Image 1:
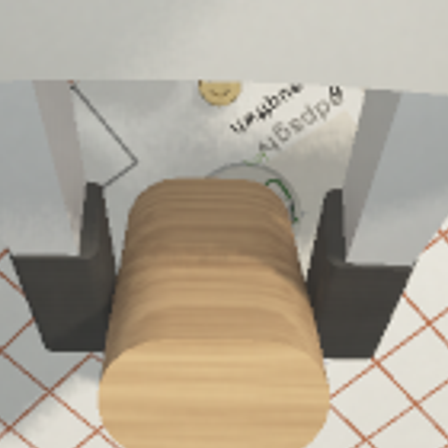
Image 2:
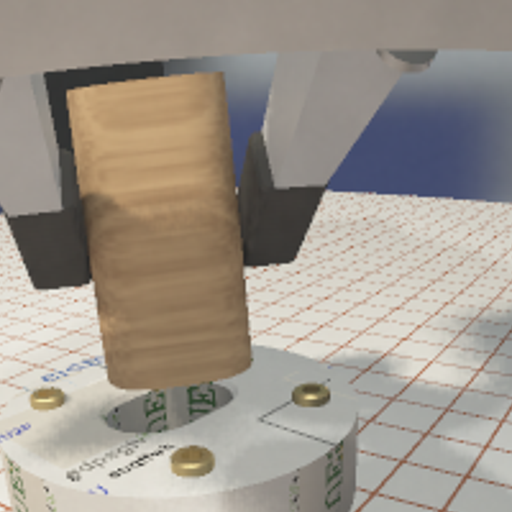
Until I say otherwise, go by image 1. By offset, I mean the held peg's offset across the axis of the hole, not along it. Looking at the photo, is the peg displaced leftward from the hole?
Yes
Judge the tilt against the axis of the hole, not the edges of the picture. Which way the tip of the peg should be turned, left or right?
It should be turned to the right.
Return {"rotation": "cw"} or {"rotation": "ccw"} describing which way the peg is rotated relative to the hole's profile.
{"rotation": "cw"}
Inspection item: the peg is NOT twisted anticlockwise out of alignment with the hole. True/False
True
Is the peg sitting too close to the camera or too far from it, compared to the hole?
Too close
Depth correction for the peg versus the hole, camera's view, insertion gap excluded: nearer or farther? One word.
farther
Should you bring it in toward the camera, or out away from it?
Out away from it
